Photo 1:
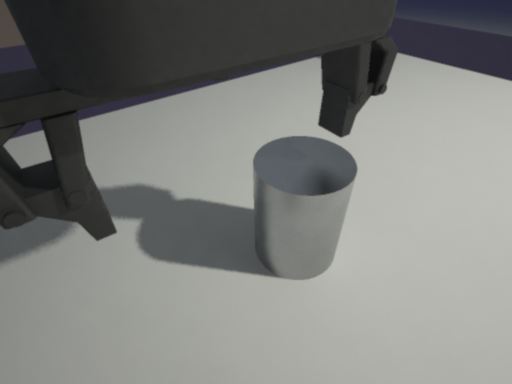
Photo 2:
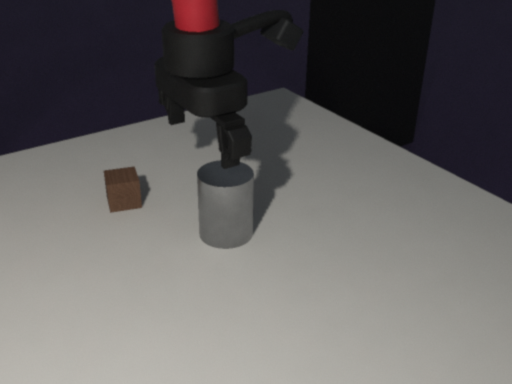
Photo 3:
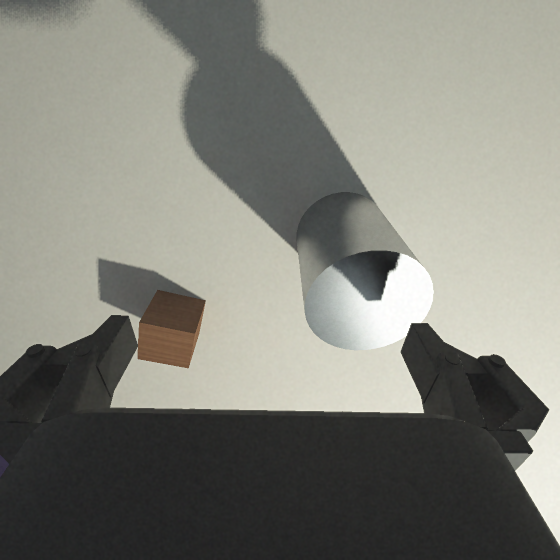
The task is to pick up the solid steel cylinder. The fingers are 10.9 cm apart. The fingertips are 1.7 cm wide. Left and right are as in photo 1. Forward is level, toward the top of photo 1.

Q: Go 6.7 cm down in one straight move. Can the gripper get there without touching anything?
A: No
